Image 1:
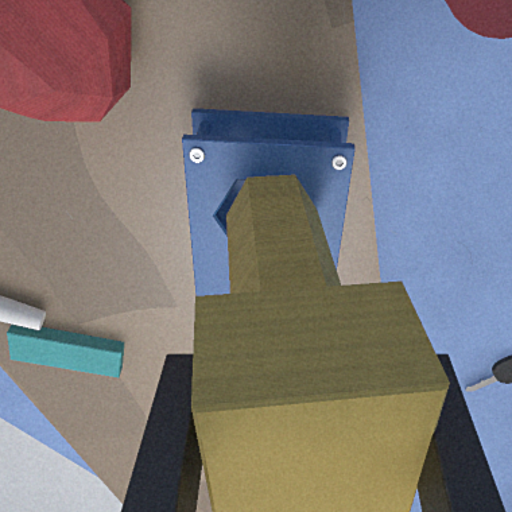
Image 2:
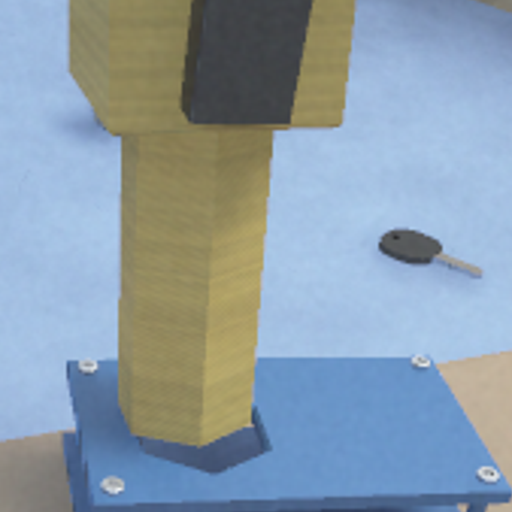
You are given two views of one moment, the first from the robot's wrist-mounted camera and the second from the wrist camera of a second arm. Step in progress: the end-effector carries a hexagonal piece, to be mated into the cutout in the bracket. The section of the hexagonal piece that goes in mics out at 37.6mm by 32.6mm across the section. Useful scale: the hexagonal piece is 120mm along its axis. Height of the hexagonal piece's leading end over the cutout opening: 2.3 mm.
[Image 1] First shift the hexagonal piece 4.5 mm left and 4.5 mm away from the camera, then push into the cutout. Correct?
No. Tilt the hexagonal piece's back end 6 degrees left and 3 degrees away from the camera, pivoting on its tip. Twist it 3 degrees clockwise, as seen from its back end. Then make that move, and guide it straight in.
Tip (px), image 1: (272, 212)
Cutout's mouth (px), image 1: (261, 218)
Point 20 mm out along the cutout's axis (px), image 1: (259, 246)
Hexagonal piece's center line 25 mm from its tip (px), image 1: (278, 246)
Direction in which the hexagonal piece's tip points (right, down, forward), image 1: [-0.12, -0.65, 0.75]
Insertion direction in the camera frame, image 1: [0.00, -0.68, 0.74]
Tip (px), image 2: (183, 412)
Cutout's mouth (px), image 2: (200, 428)
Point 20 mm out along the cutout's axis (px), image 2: (209, 366)
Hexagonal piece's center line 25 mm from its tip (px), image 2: (187, 328)
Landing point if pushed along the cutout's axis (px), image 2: (182, 419)
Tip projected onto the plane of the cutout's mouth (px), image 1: (272, 209)
